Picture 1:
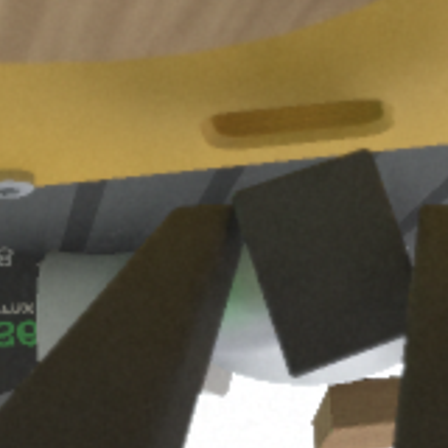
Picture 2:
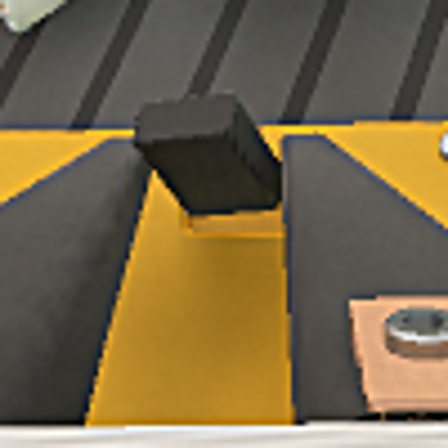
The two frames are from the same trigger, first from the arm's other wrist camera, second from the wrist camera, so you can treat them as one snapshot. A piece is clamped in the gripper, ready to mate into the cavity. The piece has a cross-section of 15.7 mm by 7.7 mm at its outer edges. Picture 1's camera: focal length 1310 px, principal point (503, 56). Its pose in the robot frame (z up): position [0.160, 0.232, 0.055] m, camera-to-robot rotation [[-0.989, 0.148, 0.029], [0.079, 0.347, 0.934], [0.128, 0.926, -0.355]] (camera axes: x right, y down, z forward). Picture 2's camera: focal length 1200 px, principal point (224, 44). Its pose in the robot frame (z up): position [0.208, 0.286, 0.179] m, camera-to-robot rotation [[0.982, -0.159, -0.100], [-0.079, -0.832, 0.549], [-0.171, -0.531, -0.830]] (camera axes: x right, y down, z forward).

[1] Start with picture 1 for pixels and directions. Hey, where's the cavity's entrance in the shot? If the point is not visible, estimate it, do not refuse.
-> (299, 125)

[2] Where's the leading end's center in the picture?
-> (300, 174)

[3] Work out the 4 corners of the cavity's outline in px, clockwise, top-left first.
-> (206, 118), (382, 100), (384, 132), (220, 148)

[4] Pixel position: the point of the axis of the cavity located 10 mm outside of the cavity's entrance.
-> (305, 211)

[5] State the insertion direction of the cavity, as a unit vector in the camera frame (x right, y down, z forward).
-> [-0.13, -0.93, 0.36]

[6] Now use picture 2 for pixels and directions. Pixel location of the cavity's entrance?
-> (243, 198)

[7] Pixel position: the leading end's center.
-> (237, 194)

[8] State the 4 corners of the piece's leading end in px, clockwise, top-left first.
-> (197, 179), (284, 171), (278, 209), (190, 216)

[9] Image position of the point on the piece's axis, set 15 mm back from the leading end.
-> (197, 138)

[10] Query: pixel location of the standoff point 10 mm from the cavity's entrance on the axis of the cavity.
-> (233, 170)

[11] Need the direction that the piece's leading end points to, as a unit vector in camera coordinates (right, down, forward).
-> [0.39, 0.62, 0.68]

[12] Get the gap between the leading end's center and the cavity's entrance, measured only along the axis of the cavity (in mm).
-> 6.4

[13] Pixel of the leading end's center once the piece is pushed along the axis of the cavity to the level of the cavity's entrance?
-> (243, 211)

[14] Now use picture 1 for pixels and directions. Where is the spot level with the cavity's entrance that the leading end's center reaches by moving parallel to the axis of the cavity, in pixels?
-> (296, 119)

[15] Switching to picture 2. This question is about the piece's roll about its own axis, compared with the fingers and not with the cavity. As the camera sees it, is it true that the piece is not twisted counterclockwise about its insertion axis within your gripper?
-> Yes

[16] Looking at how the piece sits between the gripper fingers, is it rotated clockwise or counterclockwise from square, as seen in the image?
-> Clockwise

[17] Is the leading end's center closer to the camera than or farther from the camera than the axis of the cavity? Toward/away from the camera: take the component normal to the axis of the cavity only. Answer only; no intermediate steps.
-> Closer

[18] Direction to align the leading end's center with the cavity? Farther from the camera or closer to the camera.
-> Farther

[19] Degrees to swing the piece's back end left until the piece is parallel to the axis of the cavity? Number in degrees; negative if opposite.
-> -10

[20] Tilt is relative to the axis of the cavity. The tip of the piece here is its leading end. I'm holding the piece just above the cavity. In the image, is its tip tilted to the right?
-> Yes

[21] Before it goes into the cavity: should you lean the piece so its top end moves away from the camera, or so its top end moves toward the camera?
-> toward

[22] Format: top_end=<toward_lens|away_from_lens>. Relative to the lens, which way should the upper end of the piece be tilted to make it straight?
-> top_end=toward_lens

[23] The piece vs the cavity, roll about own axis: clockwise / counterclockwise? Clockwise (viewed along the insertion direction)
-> Clockwise

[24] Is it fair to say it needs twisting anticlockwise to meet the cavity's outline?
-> Yes

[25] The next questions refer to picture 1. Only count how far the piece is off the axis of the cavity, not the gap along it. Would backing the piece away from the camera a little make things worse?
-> No

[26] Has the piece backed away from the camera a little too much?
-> No
